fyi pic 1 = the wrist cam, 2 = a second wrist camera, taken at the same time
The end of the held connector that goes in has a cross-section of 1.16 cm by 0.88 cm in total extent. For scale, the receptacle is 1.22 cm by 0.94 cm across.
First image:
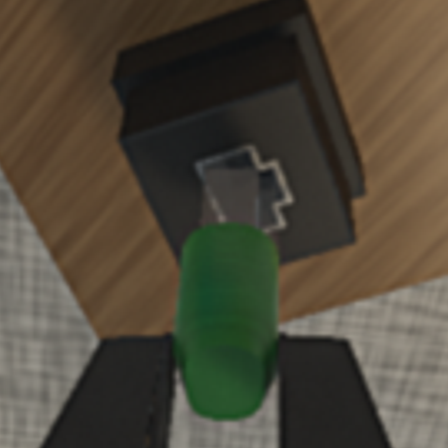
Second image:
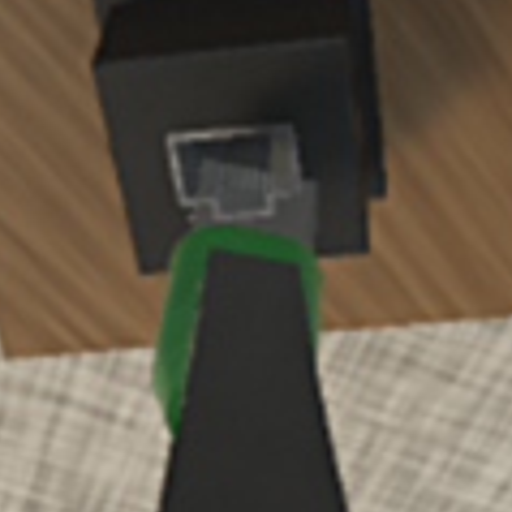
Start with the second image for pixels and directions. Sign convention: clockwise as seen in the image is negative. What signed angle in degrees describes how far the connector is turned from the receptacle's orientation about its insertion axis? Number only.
-19.2
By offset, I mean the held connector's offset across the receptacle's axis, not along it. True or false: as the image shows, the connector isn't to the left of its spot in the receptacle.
True
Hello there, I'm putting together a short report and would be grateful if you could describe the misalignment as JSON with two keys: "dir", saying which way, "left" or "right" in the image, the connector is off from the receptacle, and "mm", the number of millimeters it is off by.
{"dir": "right", "mm": 2.4}
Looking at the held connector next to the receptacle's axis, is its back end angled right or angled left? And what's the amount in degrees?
0.0°
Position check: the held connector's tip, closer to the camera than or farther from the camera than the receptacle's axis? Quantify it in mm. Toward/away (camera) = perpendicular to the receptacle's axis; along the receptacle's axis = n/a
closer, 0.5 mm
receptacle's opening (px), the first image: [241, 195]
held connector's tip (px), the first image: [233, 207]
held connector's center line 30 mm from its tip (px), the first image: [226, 347]
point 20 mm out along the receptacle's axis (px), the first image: [237, 276]
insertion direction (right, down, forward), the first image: [-0.01, -0.64, 0.77]
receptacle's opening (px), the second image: [235, 165]
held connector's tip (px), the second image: [254, 198]
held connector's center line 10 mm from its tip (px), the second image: [248, 249]
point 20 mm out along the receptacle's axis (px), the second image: [221, 265]
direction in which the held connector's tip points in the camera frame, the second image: [0.03, -0.62, 0.79]
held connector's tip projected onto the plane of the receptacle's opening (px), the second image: [258, 163]
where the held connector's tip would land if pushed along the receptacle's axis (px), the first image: [235, 180]
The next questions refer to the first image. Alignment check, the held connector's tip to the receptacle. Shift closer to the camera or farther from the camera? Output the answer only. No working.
farther
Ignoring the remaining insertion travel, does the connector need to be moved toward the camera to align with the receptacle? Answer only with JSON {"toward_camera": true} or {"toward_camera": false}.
{"toward_camera": false}
